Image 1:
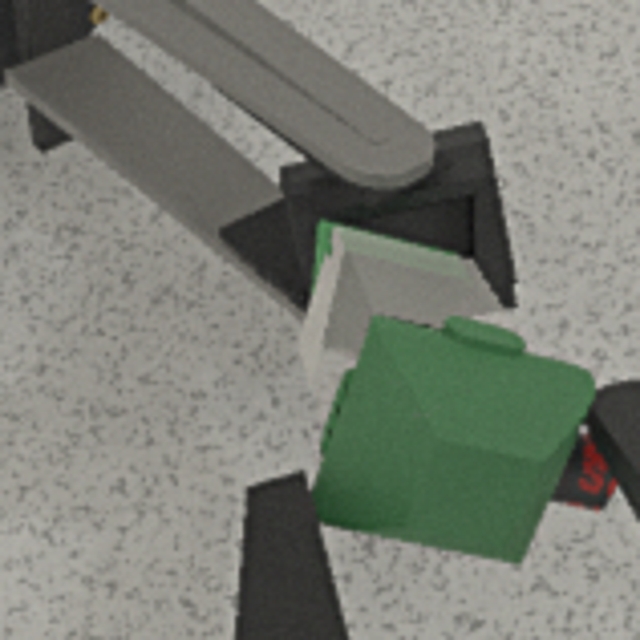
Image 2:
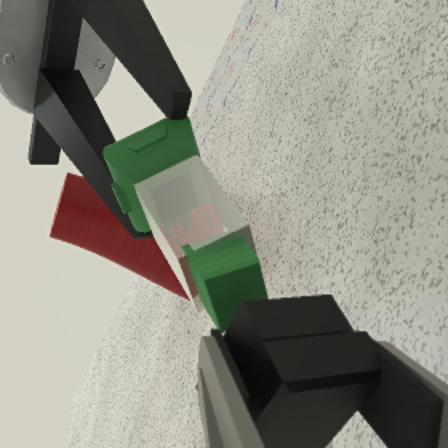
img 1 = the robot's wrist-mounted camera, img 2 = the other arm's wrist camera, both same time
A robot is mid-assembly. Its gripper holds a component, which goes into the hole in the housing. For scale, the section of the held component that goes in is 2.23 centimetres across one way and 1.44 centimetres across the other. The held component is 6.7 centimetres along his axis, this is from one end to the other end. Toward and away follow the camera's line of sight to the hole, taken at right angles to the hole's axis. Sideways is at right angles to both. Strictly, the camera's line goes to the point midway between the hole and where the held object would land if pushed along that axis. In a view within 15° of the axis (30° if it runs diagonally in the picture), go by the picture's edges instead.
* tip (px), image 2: [238, 295]
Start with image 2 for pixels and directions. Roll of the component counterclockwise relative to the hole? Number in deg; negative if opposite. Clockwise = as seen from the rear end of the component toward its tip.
-31
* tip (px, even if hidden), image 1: [373, 278]
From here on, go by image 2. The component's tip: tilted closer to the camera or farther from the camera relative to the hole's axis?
closer
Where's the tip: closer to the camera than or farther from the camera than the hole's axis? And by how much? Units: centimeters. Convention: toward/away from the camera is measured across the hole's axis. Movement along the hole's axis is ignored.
0.63 cm closer
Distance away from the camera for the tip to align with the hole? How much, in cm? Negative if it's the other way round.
+0.63
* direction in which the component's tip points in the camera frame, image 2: [0.32, 0.66, -0.68]
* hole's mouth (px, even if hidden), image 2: [260, 342]
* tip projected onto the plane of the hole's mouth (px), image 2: [256, 329]
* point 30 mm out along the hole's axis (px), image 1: [421, 346]
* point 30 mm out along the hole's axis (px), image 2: [214, 252]
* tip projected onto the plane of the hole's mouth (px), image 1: [369, 251]
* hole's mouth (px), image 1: [406, 263]
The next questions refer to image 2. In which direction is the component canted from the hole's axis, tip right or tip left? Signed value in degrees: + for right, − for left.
+4
